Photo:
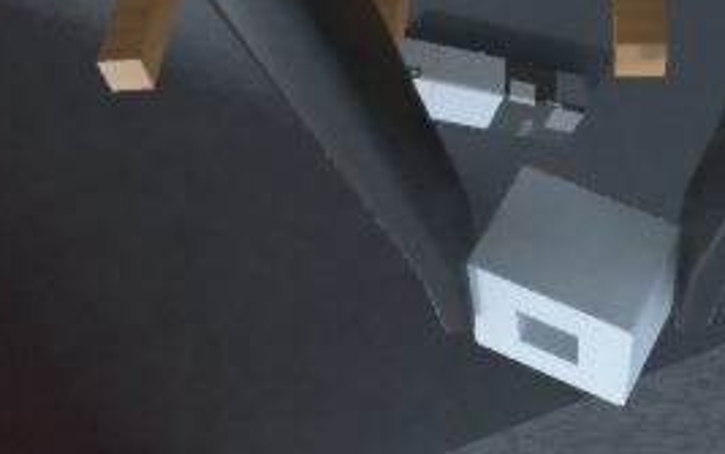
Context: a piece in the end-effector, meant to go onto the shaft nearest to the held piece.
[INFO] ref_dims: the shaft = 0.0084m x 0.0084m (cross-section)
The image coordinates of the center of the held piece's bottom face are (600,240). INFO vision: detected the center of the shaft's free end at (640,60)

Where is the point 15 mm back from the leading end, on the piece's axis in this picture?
(559,316)

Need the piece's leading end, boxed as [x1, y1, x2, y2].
[523, 162, 686, 311]

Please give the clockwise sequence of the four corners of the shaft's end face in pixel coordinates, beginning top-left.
(616,44), (667,45), (664,76), (615,76)

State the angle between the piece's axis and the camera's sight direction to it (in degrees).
61.4°

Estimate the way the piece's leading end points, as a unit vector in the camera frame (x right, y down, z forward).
[0.43, -0.80, 0.42]

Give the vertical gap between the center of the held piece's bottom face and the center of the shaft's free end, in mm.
30 mm

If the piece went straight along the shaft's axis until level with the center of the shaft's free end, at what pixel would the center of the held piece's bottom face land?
(598,90)

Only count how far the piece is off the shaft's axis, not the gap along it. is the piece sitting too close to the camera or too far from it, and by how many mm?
too far from the camera, 8 mm

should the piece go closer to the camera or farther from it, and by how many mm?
closer to the camera, 8 mm

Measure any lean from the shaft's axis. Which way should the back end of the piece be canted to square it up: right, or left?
It should be canted right.

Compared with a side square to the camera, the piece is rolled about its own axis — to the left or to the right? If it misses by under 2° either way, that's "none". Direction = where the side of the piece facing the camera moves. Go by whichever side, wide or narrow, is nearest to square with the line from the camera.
Left

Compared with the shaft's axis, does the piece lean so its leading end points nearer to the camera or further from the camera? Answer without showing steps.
Further

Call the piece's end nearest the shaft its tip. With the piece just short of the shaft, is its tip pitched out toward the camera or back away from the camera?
Back away from the camera
